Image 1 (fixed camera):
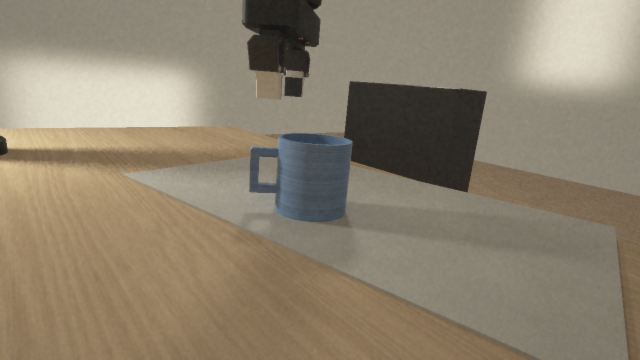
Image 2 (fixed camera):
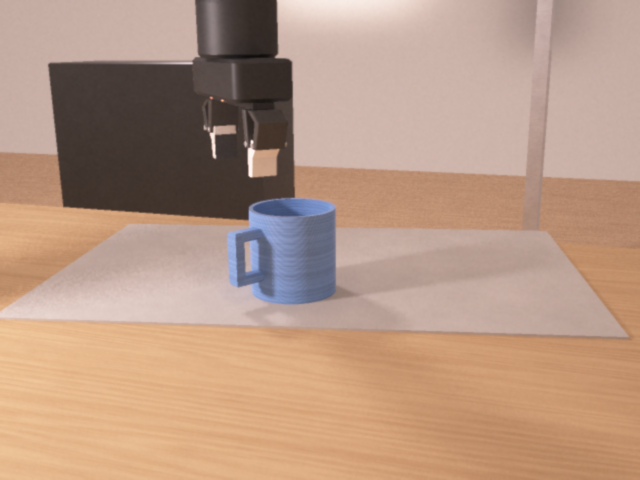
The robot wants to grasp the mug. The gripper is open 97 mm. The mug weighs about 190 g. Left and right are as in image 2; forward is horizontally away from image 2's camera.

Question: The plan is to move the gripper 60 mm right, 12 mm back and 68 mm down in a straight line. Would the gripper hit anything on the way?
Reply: Yes.
